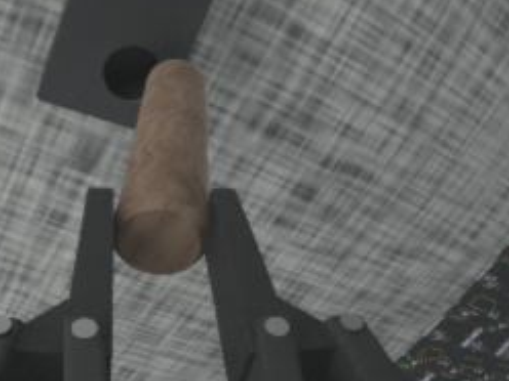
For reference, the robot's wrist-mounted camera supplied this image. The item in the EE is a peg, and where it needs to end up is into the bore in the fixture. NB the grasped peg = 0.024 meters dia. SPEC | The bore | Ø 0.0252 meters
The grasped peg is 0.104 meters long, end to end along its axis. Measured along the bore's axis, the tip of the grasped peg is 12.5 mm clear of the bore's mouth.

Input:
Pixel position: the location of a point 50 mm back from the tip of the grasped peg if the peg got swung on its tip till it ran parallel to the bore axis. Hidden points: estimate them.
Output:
[192, 147]
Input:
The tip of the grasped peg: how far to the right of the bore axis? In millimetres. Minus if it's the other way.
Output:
17.2
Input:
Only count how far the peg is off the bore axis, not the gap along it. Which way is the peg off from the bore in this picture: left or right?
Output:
right
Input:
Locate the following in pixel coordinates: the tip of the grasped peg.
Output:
[176, 85]
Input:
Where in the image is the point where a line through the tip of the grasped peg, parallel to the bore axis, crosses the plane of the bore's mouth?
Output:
[172, 73]
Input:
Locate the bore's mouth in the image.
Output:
[132, 74]
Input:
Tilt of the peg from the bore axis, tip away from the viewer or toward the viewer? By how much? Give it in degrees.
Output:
Away, 4 degrees
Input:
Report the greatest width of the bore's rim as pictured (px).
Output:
58 px
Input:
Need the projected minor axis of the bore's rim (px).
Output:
53 px
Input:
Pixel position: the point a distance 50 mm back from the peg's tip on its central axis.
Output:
[170, 141]
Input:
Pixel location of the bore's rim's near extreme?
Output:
[127, 47]
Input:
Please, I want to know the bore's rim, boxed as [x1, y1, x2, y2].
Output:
[103, 47, 161, 101]
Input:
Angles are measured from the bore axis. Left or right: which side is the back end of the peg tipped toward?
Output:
Left
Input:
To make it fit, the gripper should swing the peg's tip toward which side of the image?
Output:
Left
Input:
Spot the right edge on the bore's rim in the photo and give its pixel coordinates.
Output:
[161, 69]
